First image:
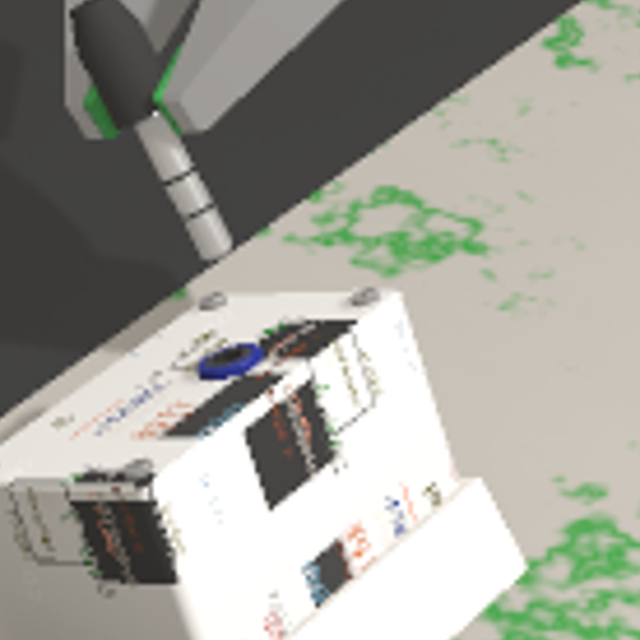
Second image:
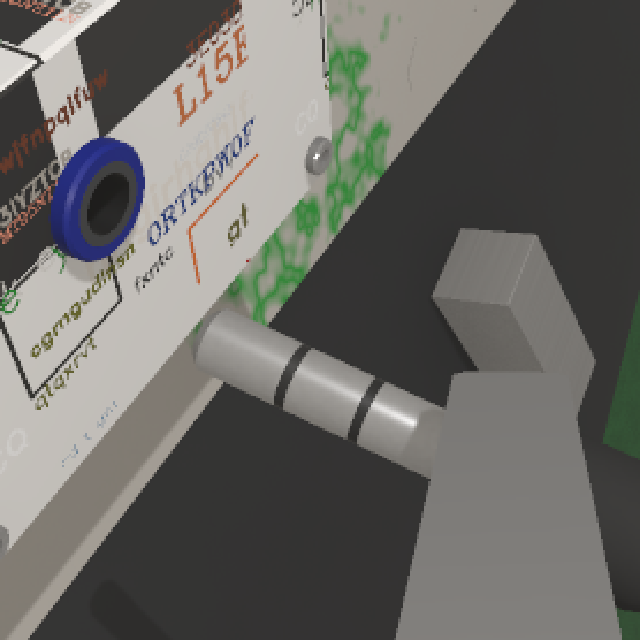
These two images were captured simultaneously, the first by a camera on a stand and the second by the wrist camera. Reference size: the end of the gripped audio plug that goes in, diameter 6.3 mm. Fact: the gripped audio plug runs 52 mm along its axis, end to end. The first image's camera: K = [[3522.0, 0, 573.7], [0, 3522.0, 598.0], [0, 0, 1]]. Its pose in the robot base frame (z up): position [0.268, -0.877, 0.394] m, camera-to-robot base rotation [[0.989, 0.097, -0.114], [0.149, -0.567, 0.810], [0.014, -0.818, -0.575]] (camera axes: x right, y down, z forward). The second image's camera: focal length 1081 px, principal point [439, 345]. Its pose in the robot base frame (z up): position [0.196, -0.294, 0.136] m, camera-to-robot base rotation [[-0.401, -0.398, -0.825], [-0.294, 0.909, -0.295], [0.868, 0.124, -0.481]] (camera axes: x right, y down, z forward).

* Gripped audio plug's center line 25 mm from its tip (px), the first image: [159, 136]
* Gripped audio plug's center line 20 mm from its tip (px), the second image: [396, 424]
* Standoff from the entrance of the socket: 1.7 cm
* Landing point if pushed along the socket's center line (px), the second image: [58, 275]
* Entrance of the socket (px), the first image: [227, 356]
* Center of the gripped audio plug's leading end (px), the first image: [220, 255]
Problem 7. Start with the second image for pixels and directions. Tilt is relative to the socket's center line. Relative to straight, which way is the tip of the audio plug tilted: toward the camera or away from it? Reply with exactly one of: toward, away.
toward
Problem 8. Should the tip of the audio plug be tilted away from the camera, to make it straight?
Yes
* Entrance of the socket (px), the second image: [108, 204]
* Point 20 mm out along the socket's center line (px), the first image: [194, 258]
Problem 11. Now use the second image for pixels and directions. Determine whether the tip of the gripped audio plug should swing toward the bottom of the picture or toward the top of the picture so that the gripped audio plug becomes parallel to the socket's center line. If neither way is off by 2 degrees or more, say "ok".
Down
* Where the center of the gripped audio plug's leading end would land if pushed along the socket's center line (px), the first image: [247, 336]
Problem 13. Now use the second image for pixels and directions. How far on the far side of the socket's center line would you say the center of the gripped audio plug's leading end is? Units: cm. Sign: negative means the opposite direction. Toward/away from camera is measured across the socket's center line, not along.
-0.3
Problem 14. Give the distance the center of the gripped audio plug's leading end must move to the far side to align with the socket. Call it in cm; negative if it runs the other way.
0.3
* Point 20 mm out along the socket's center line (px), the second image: [280, 270]
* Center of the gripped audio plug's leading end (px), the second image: [204, 334]
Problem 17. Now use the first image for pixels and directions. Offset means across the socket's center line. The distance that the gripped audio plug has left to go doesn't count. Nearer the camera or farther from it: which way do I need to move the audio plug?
Nearer the camera.
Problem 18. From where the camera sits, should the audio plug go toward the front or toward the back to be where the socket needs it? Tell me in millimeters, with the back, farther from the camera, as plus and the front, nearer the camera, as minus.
-8 mm
